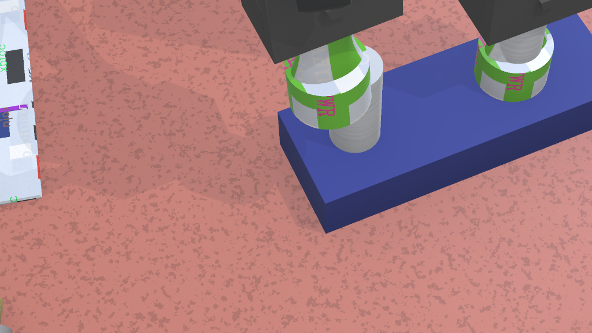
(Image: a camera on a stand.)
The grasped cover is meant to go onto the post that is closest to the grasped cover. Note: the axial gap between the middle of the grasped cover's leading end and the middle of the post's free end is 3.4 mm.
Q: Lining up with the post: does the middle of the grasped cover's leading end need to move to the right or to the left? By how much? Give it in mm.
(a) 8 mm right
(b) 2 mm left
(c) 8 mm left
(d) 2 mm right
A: a
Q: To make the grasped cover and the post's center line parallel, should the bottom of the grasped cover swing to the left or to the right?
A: left
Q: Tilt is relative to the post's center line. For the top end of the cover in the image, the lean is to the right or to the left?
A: left
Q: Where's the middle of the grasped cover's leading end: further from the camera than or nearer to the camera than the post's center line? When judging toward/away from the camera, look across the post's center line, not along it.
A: nearer
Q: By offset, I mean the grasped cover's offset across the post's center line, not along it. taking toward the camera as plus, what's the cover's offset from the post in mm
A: +14 mm
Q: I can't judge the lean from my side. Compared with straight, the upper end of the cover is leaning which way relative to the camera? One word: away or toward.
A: away
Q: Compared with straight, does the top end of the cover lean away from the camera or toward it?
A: away
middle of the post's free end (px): (355, 66)
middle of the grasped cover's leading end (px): (330, 97)
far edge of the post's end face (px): (355, 44)
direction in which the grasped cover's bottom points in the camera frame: [0.08, 0.57, 0.82]
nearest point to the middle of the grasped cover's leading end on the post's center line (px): (355, 59)
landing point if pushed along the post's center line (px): (330, 103)
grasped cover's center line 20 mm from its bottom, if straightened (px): (329, 56)
